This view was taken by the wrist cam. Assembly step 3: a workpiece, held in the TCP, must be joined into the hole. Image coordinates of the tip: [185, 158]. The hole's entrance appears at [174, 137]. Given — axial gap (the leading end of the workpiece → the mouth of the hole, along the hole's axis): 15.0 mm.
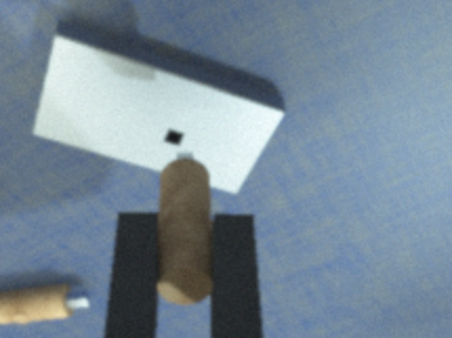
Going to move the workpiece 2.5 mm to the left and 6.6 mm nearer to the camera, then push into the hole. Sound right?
Not yet. That move goes the wrong way. Turn the workpiece 20.0 deg clockwise, as seen from its back end. Move the workpiece 2.5 mm to the left and 6.6 mm further from the camera. Then push it straight in.
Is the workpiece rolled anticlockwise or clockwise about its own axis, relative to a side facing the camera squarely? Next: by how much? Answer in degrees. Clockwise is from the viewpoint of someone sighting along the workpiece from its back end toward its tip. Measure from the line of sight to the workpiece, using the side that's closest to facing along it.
Unclear from this view: probably between 34.0 deg clockwise and 5.0 deg anticlockwise. I'd look again from closer, or from another side.
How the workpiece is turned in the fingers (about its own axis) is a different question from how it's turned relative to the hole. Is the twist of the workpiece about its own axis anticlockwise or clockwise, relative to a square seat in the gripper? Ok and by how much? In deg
Unclear from this view: probably between 25.0 deg clockwise and 14.0 deg anticlockwise. I'd look again from closer, or from another side.
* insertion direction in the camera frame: [0.02, -0.77, 0.64]
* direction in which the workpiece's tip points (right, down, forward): [0.00, -0.78, 0.63]
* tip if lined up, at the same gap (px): [172, 182]
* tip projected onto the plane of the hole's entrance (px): [185, 113]
